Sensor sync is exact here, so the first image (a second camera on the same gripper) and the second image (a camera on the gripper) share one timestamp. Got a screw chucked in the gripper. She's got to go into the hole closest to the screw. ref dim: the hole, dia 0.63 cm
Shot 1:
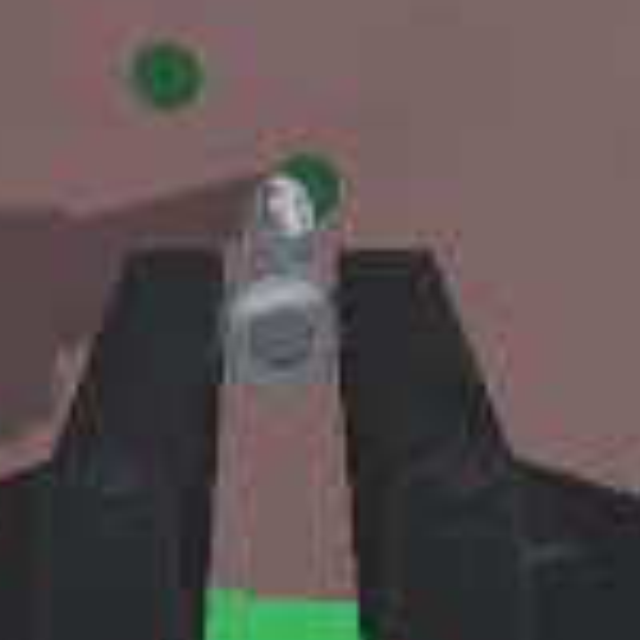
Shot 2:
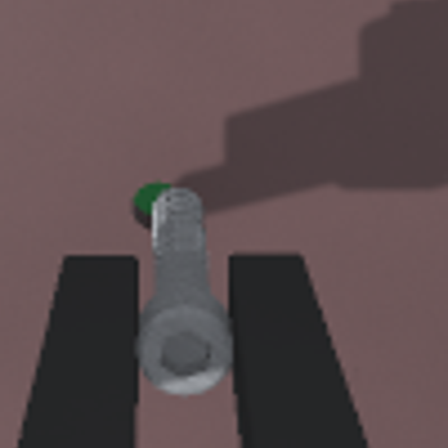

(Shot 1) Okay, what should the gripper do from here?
Move the screw 2.4 mm right and 1.0 mm up in the image. Then push it straight in.
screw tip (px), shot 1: [280, 208]
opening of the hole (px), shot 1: [306, 187]
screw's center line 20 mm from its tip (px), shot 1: [280, 271]
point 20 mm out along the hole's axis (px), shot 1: [308, 247]
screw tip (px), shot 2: [177, 209]
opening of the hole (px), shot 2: [157, 207]
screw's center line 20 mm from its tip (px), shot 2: [181, 278]
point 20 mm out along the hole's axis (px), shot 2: [158, 274]
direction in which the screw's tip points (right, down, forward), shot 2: [-0.01, -0.25, 0.97]
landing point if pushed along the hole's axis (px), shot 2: [177, 199]
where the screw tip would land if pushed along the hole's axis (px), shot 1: [280, 198]

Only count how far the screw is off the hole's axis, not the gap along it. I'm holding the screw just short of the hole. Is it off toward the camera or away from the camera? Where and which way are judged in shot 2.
It's off toward the camera.

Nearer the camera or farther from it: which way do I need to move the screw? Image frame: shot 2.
Farther from it.

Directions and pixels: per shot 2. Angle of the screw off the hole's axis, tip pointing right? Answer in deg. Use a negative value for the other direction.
0
